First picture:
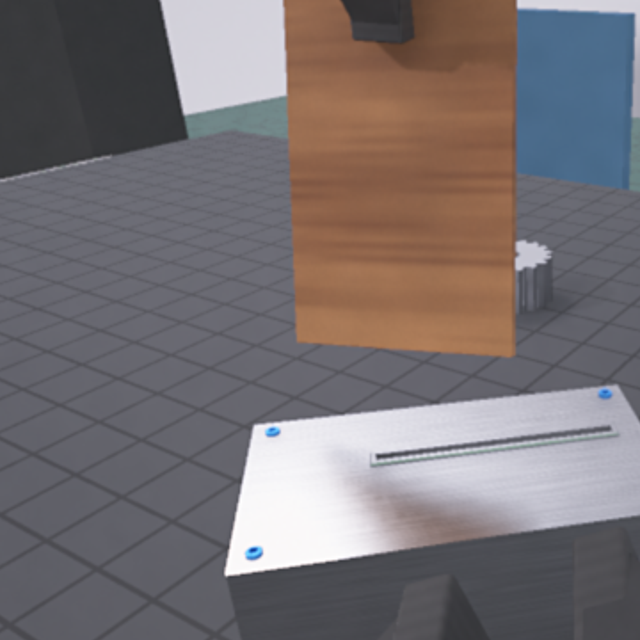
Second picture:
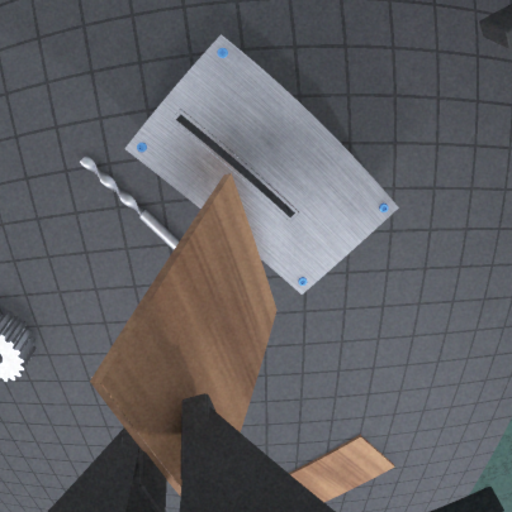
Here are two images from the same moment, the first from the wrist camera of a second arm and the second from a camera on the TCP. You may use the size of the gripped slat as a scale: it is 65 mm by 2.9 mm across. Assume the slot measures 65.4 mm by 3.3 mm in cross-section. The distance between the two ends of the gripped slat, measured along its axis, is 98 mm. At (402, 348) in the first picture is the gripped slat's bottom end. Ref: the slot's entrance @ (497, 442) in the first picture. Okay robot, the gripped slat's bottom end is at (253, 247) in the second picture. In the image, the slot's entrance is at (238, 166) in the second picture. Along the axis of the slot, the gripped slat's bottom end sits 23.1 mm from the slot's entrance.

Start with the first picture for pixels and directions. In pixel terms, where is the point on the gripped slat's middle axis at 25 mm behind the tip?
(400, 256)
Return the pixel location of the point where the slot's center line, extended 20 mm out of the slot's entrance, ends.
(494, 377)
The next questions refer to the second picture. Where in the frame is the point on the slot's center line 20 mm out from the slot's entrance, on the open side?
(238, 178)
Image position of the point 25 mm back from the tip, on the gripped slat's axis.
(238, 286)
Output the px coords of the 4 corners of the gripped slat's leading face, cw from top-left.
(224, 174), (231, 173), (277, 309), (270, 310)
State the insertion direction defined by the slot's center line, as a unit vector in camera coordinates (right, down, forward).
[0.09, -0.53, 0.84]
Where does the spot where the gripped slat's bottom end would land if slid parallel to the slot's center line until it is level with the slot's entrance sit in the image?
(251, 226)
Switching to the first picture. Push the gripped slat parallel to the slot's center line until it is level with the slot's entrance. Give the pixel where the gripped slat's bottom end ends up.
(409, 421)
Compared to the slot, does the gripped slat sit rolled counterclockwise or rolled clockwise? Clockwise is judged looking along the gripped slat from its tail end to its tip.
Clockwise
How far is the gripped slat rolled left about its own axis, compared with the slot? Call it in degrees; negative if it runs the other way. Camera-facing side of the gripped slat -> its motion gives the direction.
30.6
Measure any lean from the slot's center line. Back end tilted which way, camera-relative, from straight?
Away from the camera.
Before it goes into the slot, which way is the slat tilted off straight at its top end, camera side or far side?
Far side
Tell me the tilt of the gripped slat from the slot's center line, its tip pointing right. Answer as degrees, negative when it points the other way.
-3.3
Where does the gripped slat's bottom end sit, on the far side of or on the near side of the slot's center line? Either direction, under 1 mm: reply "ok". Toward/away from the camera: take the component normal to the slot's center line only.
Far side
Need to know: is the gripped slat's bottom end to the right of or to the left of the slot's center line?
Left
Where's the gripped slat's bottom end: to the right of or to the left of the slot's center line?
Left
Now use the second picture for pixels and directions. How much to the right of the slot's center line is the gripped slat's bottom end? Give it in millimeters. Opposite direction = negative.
3.3
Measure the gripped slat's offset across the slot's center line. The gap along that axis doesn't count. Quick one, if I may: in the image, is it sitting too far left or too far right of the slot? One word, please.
right
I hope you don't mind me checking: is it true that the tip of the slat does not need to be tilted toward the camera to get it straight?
Yes
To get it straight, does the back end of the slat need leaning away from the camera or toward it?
Toward the camera
